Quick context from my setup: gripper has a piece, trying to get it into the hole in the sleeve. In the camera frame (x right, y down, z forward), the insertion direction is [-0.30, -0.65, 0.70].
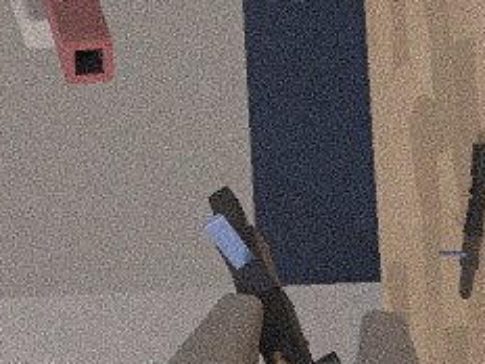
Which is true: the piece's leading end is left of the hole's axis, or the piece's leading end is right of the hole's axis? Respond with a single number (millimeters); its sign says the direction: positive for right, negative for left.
+11.4
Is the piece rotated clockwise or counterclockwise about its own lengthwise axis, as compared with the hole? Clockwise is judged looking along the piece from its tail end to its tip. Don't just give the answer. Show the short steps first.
Across its tip, its midline runs from (215, 198) to (227, 190)
Matched to the hole, that would run from (214, 195) to (228, 193)
So it's rolled about 30° counterclockwise
Answer: counterclockwise
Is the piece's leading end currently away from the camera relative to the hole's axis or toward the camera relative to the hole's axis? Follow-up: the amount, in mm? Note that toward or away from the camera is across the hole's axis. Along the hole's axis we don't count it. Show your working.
Tip at (221, 194), hole at (89, 62)
Gap along the axis ≈ 4.4 mm
Pushed straight in, it lands at (214, 177)
Its miss has a component of 149.8 px away from the camera
Scale that way ≈ 5.61 px/mm
Offset = 149.8 / 5.61 = 26.7 mm
Answer: 26.7 mm away
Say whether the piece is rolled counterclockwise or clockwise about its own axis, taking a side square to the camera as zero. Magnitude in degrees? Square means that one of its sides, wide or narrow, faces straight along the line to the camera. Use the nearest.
12° counterclockwise
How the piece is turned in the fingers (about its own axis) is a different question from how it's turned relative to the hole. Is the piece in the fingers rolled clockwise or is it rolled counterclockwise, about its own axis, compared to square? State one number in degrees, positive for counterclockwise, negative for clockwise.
+30
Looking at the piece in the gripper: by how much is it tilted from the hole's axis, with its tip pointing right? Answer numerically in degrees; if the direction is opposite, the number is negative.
0
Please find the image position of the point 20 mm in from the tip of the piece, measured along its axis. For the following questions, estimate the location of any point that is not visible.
(256, 279)
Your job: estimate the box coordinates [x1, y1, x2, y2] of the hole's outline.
[73, 48, 104, 76]
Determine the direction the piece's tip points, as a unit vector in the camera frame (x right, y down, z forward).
[-0.30, -0.65, 0.70]
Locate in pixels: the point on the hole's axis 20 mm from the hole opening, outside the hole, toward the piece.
(115, 144)
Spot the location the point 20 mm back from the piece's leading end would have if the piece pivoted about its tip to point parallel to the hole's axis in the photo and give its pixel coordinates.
(256, 279)
